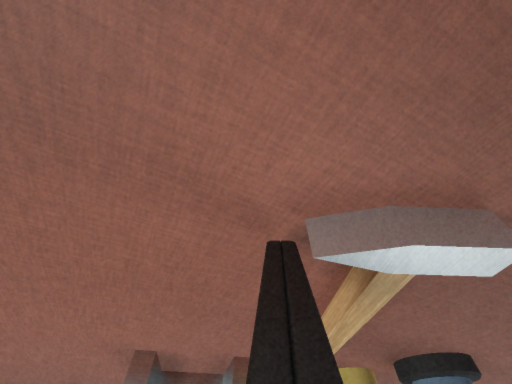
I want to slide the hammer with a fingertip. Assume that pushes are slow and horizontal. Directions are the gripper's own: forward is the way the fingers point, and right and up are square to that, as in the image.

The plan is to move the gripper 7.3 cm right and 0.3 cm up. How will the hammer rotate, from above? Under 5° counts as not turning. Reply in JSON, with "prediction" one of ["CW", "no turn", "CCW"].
{"prediction": "CW"}

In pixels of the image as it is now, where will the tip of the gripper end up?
(436, 245)

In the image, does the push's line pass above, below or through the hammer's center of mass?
Above it
